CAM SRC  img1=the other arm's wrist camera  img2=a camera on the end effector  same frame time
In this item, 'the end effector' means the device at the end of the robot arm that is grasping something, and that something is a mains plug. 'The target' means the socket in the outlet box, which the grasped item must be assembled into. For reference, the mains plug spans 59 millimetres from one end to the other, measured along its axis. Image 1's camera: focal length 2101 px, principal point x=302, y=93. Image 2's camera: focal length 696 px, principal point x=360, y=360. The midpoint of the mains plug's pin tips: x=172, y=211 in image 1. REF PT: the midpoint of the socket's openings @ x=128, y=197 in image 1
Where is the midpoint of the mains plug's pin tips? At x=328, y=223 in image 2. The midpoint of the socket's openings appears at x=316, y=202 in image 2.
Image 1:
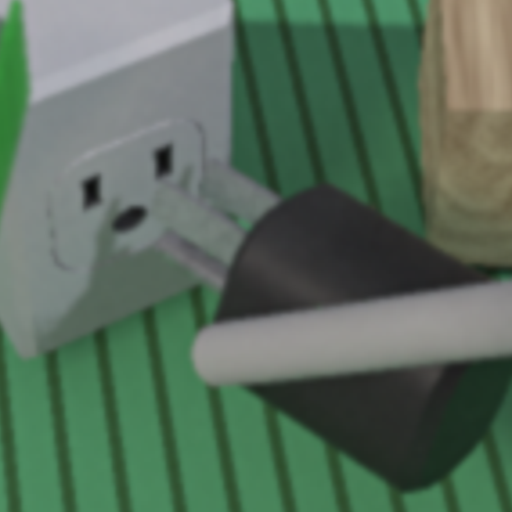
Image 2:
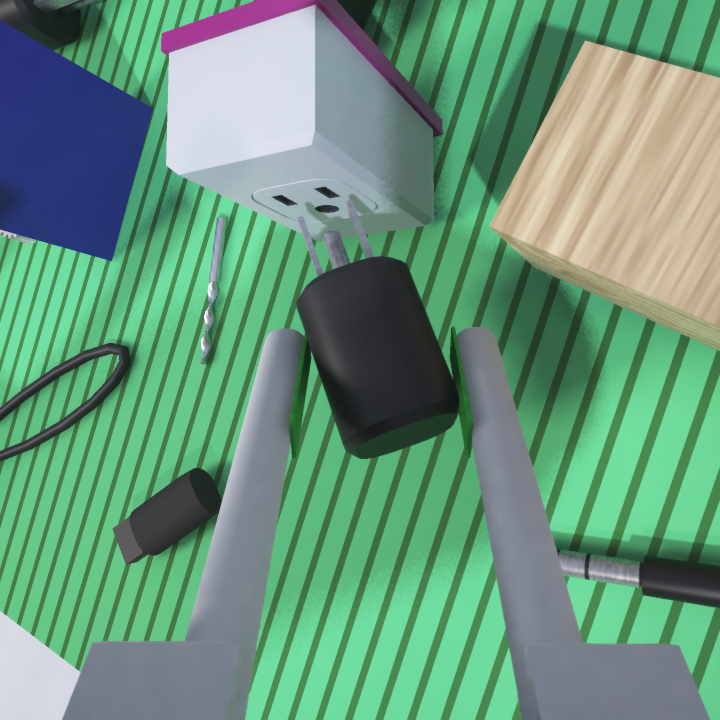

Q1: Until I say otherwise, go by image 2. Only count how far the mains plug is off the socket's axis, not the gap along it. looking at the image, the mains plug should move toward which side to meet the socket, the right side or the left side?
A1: the left side
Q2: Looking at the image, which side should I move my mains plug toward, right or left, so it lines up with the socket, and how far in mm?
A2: Left, 3.1 mm
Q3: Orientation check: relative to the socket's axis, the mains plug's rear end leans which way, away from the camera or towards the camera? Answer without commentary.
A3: Towards
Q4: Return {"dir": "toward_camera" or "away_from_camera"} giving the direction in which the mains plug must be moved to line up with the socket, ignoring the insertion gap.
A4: {"dir": "away_from_camera"}
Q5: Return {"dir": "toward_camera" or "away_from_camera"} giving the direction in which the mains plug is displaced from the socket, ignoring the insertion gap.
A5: {"dir": "toward_camera"}
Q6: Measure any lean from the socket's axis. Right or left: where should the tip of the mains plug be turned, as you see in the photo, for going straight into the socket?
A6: right
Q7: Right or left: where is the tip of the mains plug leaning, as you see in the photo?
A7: left
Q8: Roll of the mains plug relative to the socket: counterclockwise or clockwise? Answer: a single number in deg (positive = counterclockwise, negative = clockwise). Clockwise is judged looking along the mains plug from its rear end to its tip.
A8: -25
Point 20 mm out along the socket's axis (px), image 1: x=187, y=286
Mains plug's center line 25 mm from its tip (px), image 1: x=296, y=290
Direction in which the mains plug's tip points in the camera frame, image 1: [-0.79, -0.46, 0.40]
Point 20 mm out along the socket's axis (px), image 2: x=315, y=277
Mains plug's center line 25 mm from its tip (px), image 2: x=359, y=309
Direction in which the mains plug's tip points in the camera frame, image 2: [-0.32, -0.90, 0.29]
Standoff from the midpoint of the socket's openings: 6.7 mm
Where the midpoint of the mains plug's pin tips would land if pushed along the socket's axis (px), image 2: x=328, y=198
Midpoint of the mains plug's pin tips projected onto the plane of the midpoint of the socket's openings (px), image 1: x=152, y=182
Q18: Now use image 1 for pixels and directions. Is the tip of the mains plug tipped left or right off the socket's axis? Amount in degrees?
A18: 21° left
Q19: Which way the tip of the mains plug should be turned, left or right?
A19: It should be turned to the right.
